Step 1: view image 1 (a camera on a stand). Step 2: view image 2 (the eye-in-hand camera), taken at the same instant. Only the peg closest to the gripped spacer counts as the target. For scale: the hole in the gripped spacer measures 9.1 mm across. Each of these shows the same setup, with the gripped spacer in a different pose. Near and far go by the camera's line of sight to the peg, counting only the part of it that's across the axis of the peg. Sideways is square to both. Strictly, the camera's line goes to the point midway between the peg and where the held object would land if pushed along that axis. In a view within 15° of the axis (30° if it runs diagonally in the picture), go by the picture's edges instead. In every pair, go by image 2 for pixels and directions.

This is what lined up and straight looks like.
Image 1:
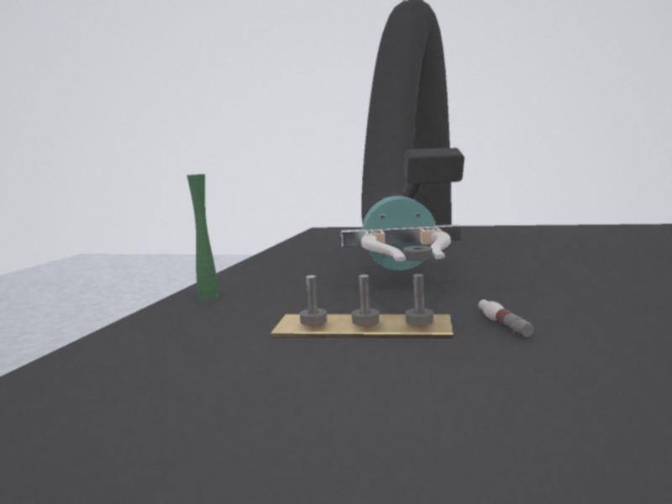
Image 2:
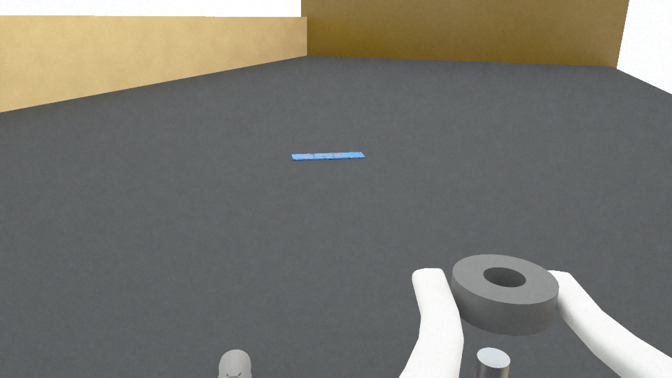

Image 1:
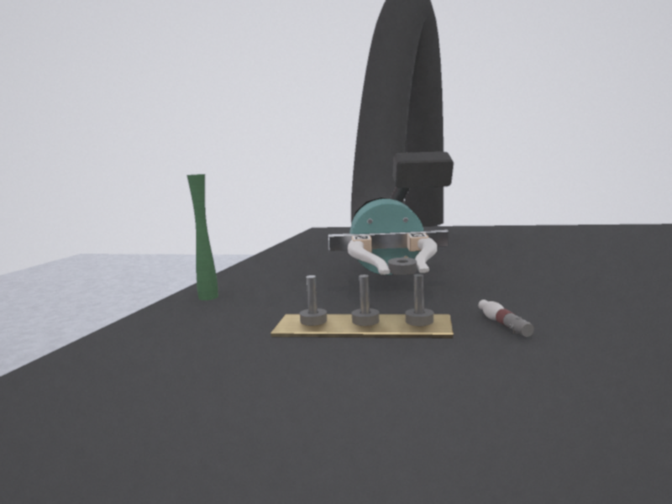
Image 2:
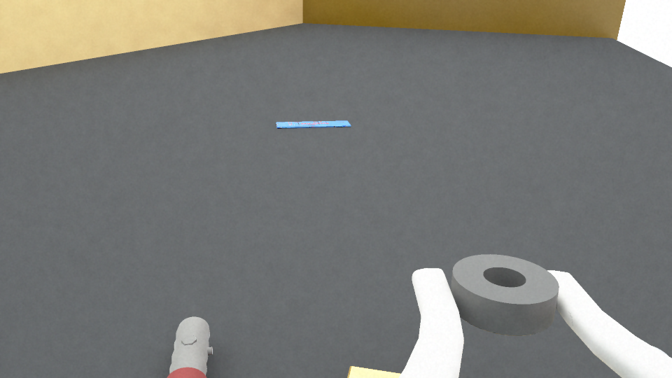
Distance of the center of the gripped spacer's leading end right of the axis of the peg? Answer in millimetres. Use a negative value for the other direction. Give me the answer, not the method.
11.5
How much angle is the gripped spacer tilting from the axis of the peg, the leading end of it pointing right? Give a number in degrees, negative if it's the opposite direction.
1.6
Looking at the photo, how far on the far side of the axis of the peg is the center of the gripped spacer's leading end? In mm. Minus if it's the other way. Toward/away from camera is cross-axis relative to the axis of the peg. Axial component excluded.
5.5
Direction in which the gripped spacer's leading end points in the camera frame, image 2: [-0.01, 0.95, 0.32]
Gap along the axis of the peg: 4.7 mm

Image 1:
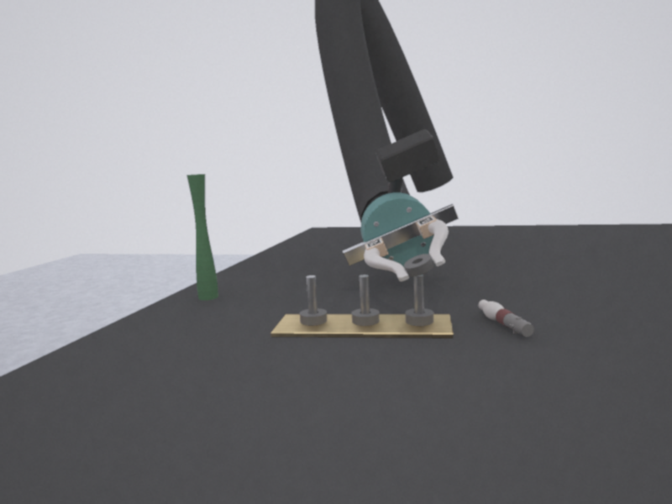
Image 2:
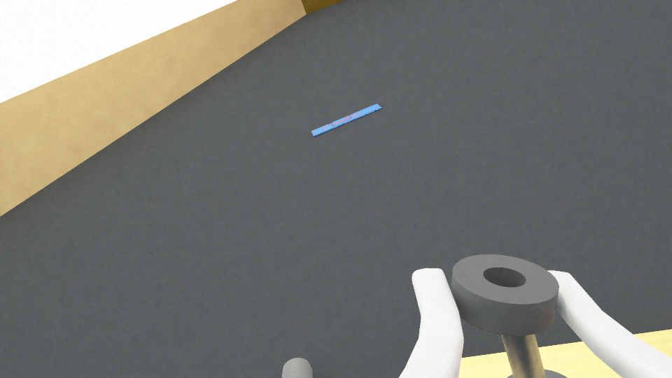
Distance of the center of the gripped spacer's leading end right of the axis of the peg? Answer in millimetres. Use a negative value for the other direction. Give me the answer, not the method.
-2.1
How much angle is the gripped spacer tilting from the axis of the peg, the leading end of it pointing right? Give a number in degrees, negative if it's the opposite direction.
-20.0
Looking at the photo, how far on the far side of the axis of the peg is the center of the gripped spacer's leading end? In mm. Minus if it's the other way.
-1.8
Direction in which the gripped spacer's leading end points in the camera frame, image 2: [-0.01, 0.95, 0.32]
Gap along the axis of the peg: 4.2 mm
